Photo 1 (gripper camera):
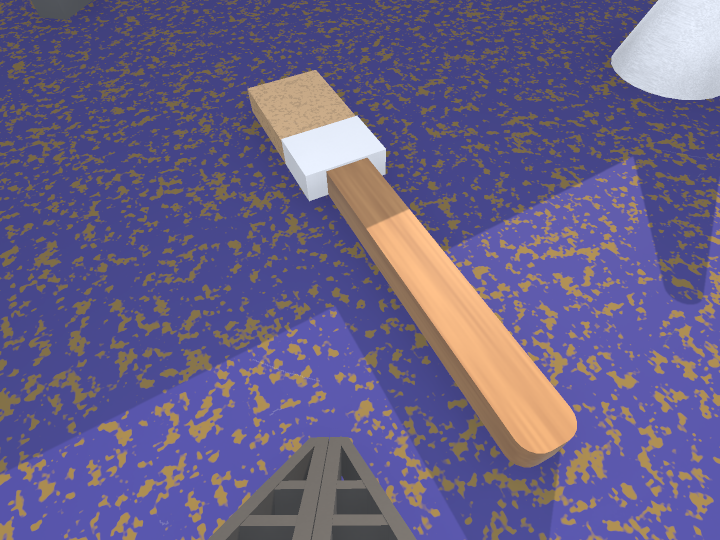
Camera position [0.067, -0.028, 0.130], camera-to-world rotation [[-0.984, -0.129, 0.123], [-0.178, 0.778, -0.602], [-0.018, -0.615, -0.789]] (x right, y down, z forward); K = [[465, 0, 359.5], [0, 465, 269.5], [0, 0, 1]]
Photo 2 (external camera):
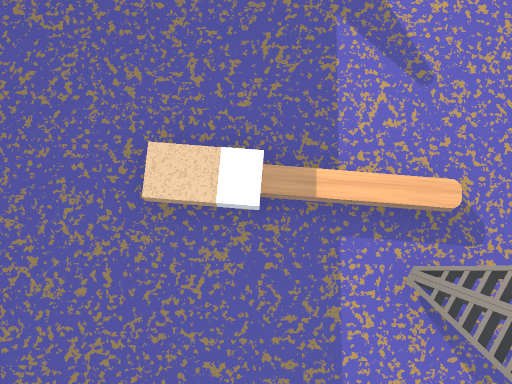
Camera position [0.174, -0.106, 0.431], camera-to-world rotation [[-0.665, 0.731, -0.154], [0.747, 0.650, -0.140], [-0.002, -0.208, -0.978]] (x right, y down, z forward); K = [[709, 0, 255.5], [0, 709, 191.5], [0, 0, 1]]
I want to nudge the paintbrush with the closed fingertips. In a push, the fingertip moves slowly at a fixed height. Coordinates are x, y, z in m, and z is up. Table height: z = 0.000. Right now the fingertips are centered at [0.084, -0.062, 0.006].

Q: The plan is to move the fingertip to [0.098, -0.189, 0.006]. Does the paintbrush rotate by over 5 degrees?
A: No
